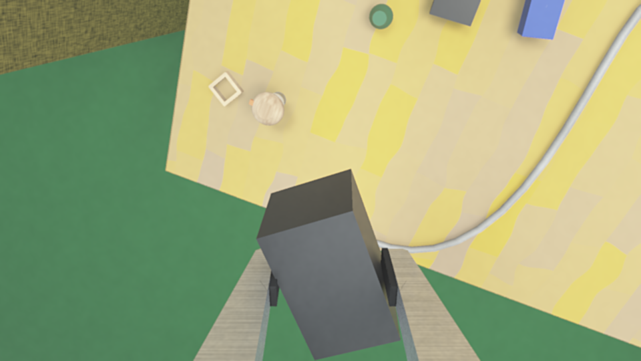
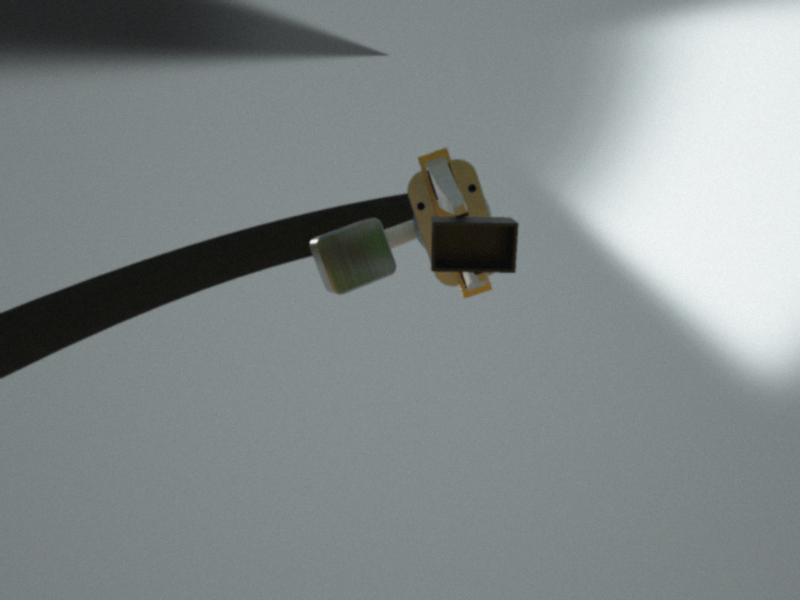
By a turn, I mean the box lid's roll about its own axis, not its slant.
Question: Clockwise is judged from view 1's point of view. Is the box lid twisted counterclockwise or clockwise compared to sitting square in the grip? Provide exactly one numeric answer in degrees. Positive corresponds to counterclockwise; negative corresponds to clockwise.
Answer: 20
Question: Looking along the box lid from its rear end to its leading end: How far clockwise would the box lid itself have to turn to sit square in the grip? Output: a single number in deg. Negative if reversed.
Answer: 20
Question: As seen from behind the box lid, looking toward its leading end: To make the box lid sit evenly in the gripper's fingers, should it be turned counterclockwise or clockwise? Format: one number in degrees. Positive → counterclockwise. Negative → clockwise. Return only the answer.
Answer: -20
